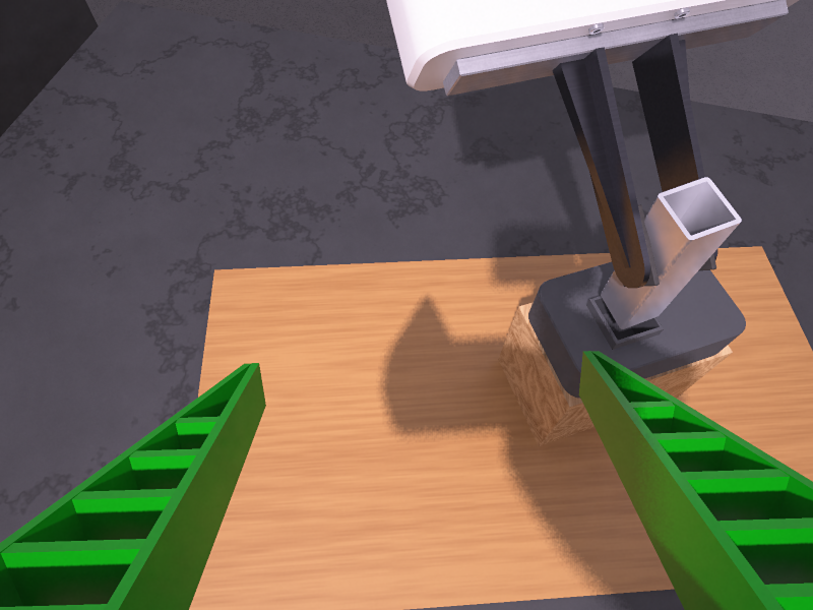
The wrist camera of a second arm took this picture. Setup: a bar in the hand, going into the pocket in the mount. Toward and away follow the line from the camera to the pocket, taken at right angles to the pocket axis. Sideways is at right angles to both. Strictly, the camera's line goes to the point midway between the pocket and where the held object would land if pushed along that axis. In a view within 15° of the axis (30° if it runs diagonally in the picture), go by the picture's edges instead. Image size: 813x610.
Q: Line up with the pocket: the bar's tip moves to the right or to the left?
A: Right

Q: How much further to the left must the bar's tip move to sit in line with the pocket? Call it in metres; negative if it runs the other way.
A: -0.0014

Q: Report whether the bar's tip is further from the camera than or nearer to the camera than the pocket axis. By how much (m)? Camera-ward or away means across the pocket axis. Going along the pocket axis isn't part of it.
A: 0.0020 m further

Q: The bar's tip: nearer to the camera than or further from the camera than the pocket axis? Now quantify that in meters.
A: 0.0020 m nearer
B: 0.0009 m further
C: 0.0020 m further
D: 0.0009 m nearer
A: C

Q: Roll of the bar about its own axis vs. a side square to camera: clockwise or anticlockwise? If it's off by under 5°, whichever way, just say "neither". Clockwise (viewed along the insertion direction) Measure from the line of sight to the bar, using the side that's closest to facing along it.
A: Clockwise

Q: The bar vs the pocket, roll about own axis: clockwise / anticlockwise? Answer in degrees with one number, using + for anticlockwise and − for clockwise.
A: 1

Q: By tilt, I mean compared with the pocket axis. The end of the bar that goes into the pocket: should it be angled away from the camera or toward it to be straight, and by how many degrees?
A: Toward the camera, 7°

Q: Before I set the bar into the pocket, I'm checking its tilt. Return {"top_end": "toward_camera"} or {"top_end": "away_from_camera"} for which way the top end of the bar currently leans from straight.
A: {"top_end": "toward_camera"}

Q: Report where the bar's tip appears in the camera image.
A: (629, 304)

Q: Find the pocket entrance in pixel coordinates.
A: (626, 313)

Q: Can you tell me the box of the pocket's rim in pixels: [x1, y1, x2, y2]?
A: [594, 288, 659, 340]

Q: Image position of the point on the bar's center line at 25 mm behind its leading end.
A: (648, 278)

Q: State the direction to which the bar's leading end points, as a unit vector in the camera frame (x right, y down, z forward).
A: [0.06, 0.43, 0.90]

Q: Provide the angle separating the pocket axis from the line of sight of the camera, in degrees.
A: 37

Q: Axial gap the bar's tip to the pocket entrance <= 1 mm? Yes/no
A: No

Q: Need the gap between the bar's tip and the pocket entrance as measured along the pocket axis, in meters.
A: 0.0045

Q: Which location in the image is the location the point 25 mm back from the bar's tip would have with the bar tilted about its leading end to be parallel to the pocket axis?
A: (651, 273)

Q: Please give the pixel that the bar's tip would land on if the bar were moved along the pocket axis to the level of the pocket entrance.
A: (626, 309)

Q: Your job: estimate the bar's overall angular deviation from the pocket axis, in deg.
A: 7
